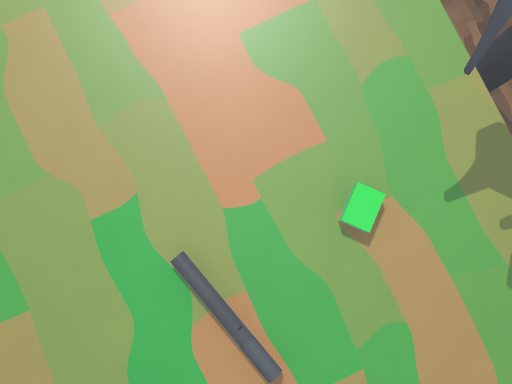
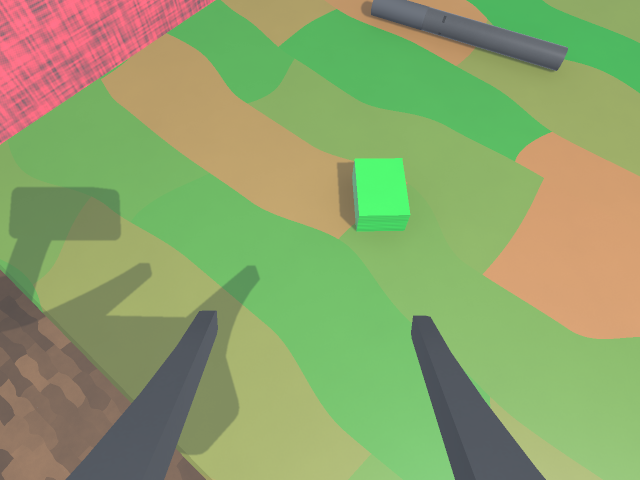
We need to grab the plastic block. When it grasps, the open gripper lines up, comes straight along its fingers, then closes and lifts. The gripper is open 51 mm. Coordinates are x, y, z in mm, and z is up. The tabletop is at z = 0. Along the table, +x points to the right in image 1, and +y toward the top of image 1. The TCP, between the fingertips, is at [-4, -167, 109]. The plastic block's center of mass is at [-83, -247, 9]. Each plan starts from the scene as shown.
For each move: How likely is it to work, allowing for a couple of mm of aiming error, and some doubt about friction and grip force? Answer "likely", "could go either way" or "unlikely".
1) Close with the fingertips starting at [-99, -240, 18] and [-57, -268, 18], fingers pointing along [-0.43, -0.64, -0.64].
likely
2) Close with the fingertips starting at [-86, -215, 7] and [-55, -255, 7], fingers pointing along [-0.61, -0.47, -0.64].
unlikely
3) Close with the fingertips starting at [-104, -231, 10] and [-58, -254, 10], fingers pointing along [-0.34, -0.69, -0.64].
likely
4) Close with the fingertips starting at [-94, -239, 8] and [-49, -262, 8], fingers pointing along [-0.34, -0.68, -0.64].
could go either way
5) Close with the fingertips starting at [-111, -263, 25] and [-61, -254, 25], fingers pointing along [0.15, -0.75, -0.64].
unlikely
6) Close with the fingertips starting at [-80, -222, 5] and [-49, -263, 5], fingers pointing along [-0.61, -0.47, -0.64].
unlikely
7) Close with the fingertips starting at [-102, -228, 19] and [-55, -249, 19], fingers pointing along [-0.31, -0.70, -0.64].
unlikely
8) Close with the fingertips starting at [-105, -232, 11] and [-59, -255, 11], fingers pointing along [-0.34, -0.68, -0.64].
likely
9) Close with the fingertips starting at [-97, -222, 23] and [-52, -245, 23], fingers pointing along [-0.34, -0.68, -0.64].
unlikely
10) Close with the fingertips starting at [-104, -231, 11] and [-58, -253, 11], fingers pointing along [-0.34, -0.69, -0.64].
likely
